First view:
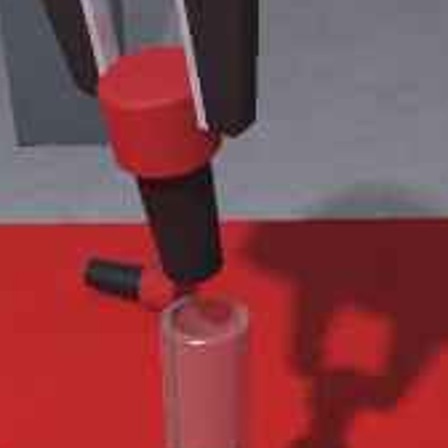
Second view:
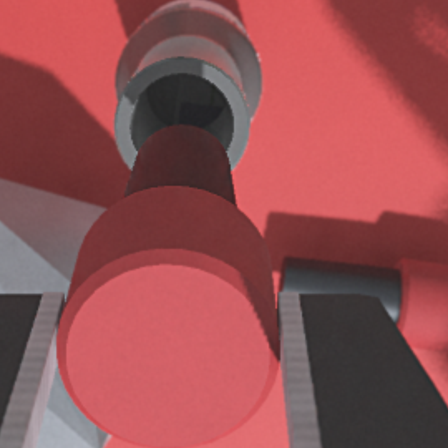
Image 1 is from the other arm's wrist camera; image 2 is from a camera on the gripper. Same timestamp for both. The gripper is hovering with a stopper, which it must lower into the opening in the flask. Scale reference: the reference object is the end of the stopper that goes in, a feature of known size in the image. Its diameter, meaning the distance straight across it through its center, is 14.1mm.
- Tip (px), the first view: (193, 265)
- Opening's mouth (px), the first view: (204, 317)
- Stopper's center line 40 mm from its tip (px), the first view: (155, 84)
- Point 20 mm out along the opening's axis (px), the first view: (202, 231)
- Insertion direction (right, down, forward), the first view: [0.03, 0.82, 0.58]
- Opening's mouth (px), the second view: (182, 125)
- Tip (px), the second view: (182, 170)
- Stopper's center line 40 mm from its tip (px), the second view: (168, 344)
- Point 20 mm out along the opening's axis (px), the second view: (178, 150)
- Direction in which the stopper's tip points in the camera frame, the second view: [0.00, -0.23, 0.97]
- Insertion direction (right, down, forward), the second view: [-0.01, -0.03, 1.00]
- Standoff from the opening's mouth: 14 mm
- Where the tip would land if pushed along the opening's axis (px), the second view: (184, 150)
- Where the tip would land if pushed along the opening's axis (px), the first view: (195, 325)
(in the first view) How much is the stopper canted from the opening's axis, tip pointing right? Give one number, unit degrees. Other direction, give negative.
8
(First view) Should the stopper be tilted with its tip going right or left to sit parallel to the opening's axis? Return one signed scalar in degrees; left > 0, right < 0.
8
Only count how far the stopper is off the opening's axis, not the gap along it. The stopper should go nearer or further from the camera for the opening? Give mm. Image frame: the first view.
Further, 3 mm.
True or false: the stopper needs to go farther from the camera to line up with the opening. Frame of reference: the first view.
True
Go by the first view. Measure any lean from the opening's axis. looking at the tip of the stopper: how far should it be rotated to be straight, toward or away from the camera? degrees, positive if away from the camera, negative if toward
-9°
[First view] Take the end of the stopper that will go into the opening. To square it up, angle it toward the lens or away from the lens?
Toward the lens
